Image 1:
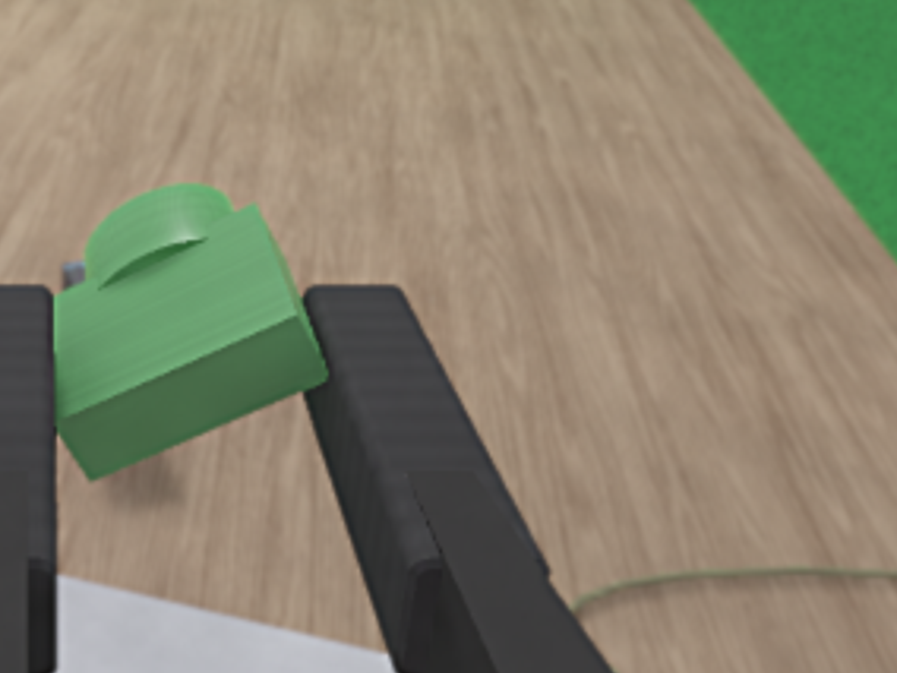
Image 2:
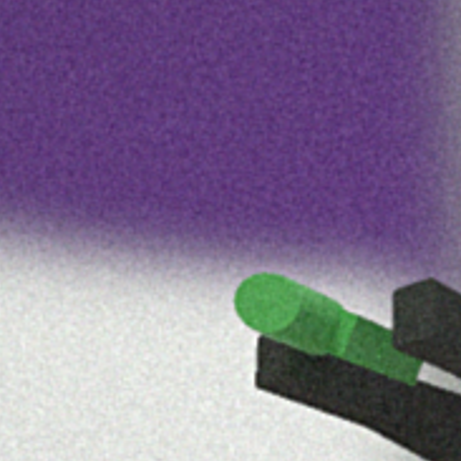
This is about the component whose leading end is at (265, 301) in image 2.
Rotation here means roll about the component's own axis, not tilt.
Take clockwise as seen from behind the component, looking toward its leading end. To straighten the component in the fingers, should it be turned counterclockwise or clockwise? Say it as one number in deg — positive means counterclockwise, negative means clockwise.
-29
